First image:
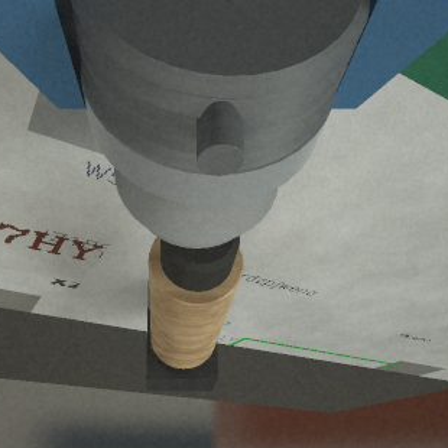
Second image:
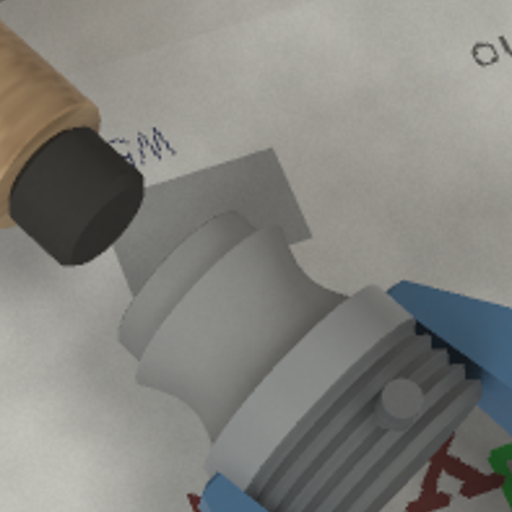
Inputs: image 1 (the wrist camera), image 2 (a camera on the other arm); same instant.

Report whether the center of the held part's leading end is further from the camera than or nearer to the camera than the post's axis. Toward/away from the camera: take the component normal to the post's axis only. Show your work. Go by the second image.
The second image: leading end at (178, 278), post at (108, 226)
The first image: leading end at (195, 190), post at (200, 233)
Let g be the gap along the axis, d the offset away from the second image's camera, and s the offset downward in the second image
s ≈ -1.9 mm
In the second image it looks 17.6 mm out along the axis: 0.95 g + 0.32 d = 17.6
In the first image it looks 10.9 mm out along the axis: 0.51 g + 0.75 d + 0.43 s = 10.9
Solving: g = 17.2 mm, d = 3.9 mm
Answer: further
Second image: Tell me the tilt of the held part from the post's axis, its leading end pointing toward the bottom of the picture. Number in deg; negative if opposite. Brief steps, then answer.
Leading end at (178, 278)
50 mm back along its center line: (361, 445)
If it were straight, that would be at (361, 446)
The difference has a component of 0.8 px toward the top of the picture
At about 5.17 px/mm, that's 0.8 / 5.17 = 0.2 mm
Its tail end leans asin(0.2 / 50) = 0° that way
Answer: 0
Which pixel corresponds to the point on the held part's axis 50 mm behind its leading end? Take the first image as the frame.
(215, 21)
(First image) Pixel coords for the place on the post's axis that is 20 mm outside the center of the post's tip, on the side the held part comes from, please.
(207, 194)
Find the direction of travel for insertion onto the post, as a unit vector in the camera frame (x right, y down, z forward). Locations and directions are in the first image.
[-0.05, 0.29, 0.95]
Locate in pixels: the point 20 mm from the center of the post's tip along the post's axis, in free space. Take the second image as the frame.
(178, 290)
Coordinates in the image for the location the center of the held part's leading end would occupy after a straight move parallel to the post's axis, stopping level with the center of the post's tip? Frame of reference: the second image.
(118, 223)
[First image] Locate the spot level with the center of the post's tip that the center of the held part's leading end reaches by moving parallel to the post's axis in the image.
(190, 224)
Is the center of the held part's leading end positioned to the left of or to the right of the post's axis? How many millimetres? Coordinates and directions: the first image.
left, 3.5 mm
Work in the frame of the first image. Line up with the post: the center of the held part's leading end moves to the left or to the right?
right
